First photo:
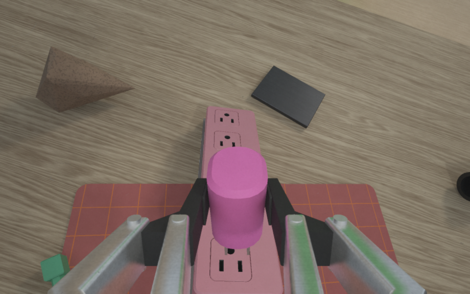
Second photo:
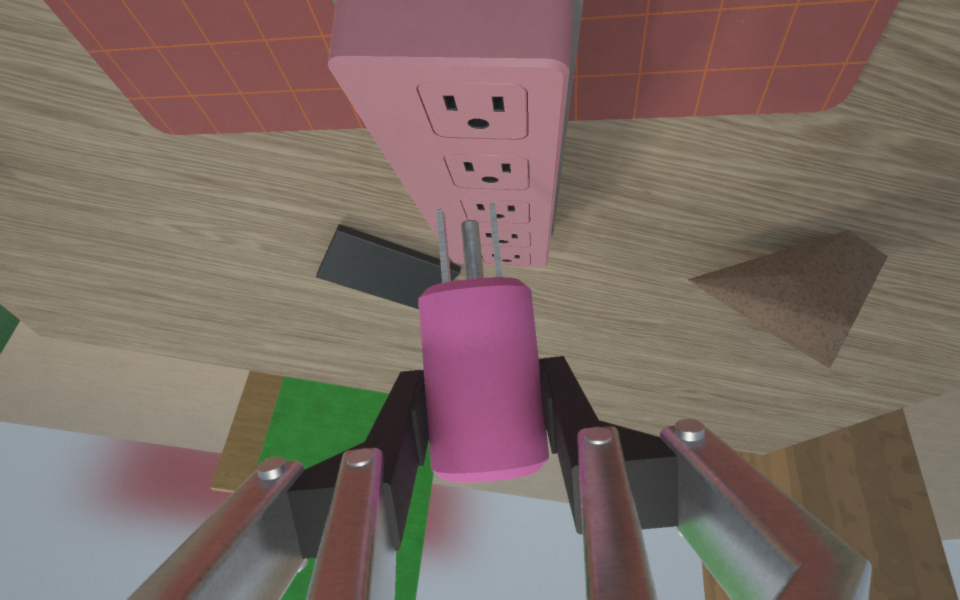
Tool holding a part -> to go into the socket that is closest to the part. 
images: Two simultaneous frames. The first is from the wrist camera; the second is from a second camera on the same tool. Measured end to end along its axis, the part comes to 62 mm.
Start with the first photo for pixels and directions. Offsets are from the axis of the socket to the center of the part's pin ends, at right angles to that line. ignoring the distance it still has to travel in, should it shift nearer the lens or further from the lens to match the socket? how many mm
further from the lens, 5 mm
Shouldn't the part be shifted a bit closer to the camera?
No
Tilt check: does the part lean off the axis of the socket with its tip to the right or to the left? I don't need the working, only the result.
Right
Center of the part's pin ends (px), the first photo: [237, 242]
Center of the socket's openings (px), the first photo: [230, 258]
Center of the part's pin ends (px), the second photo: [467, 215]
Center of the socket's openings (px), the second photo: [476, 113]
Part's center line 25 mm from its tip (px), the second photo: [477, 313]
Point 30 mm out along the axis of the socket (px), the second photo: [467, 219]
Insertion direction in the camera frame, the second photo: [0.07, -0.98, 0.16]
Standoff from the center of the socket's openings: 30 mm
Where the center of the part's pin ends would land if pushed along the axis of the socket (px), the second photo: [477, 103]
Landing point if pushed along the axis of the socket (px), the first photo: [229, 265]
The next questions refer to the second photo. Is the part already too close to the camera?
Yes
